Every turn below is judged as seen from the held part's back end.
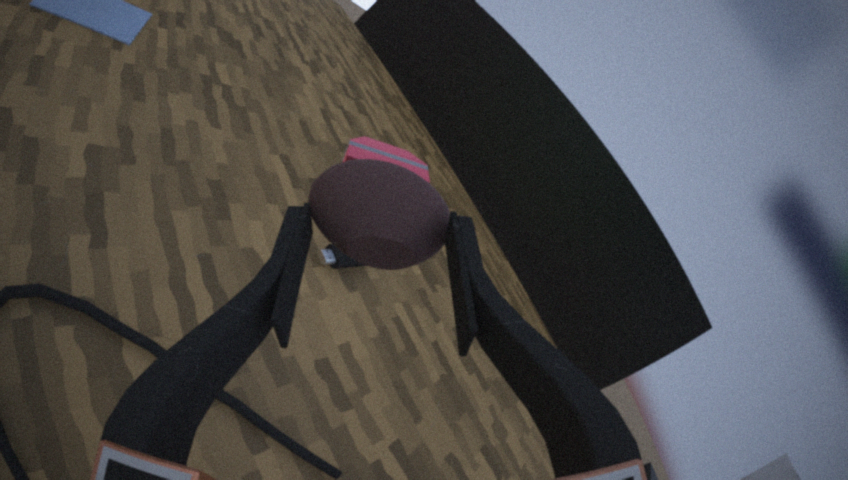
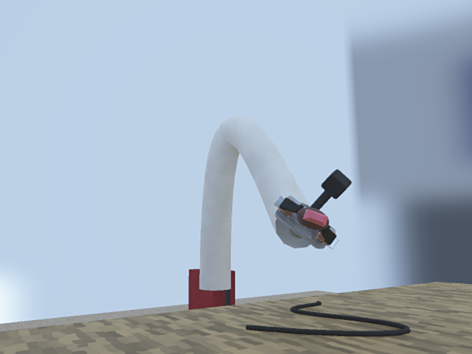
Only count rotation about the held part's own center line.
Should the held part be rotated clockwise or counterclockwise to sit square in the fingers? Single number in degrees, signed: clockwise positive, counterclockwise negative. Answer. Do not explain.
-18
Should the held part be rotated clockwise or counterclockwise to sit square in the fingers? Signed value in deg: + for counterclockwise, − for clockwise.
18
